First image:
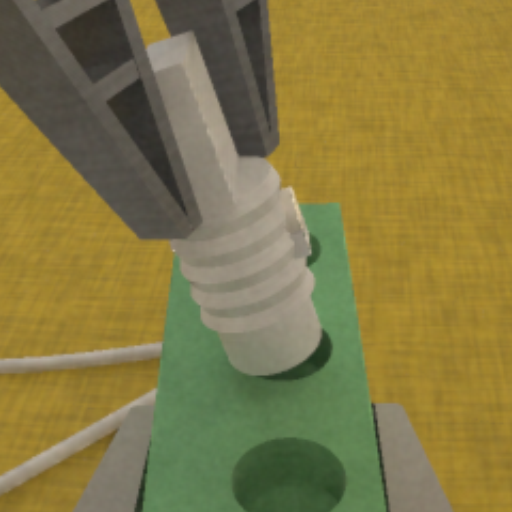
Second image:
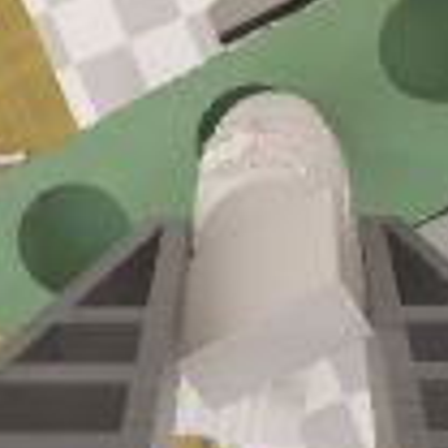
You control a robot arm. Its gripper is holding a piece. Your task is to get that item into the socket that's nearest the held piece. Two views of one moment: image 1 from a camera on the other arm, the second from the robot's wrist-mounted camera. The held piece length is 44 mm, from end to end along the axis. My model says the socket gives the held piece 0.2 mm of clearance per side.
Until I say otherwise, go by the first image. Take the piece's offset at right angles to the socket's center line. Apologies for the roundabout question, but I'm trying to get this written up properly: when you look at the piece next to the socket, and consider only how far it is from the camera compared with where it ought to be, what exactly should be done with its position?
Move it farther from the camera
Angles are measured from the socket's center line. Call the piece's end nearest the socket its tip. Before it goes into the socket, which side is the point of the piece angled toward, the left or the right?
It's angled toward the right.
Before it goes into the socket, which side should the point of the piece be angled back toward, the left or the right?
It should be angled back toward the left.
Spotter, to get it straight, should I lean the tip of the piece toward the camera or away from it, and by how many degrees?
Away from the camera, 7°
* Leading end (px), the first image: (276, 346)
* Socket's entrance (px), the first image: (283, 347)
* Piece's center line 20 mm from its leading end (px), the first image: (229, 224)
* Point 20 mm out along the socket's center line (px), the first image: (280, 231)
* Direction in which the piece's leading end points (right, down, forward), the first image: [0.31, 0.86, 0.41]
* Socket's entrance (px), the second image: (254, 143)
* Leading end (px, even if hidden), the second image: (273, 145)
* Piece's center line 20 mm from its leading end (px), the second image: (273, 221)
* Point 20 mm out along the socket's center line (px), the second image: (246, 162)
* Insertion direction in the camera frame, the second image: [0.03, -0.11, 0.99]
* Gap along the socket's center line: 2.1 mm
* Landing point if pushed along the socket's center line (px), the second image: (273, 143)
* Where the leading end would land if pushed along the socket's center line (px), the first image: (276, 356)
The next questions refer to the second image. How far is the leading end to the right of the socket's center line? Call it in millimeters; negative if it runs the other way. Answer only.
2.3
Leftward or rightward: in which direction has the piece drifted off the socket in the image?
Rightward
